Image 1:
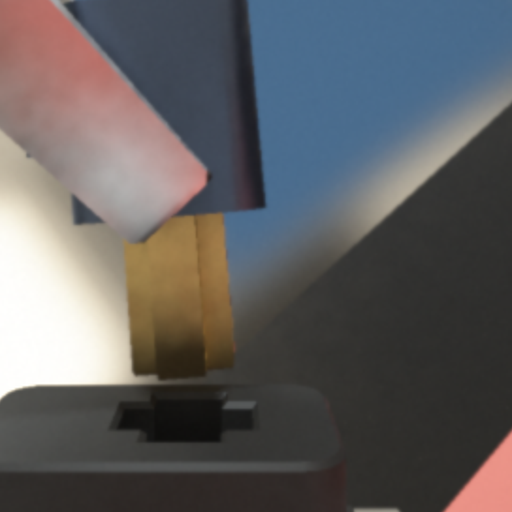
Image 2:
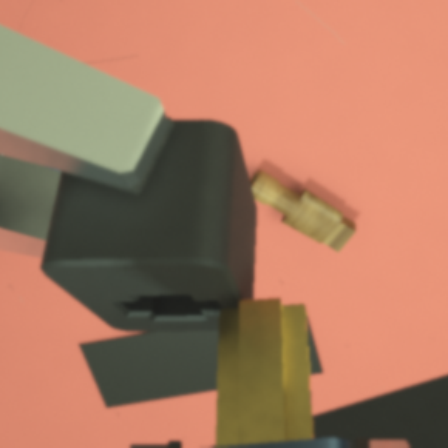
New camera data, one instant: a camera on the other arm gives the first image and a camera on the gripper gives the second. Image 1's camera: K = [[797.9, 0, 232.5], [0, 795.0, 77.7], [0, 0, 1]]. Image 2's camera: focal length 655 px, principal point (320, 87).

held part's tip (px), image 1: (185, 367)
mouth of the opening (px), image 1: (186, 415)
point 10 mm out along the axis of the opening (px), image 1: (186, 324)
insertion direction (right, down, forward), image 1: [0.00, 1.00, -0.07]
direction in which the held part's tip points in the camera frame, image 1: [0.08, 0.99, -0.13]
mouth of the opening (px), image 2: (170, 308)
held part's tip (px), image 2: (264, 312)
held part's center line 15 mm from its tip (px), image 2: (265, 418)
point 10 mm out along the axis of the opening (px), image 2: (163, 377)
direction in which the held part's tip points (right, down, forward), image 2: [-0.07, -0.79, 0.61]
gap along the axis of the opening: 1 mm
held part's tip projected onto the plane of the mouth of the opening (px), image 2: (264, 305)
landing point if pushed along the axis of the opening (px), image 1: (185, 375)

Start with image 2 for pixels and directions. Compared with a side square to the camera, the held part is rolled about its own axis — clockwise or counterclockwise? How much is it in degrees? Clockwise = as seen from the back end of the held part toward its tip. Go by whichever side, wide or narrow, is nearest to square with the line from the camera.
counterclockwise, 5 degrees

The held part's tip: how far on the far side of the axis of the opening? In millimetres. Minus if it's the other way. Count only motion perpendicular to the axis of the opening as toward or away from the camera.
-3

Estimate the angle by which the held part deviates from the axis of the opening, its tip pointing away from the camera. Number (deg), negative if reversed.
+5

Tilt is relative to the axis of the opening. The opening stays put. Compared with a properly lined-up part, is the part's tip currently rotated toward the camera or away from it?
The tip is rotated 5° away from the camera.

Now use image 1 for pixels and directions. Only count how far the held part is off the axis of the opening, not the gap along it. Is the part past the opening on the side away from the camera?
Yes

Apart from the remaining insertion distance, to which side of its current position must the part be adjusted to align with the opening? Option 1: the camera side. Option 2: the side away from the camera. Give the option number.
1
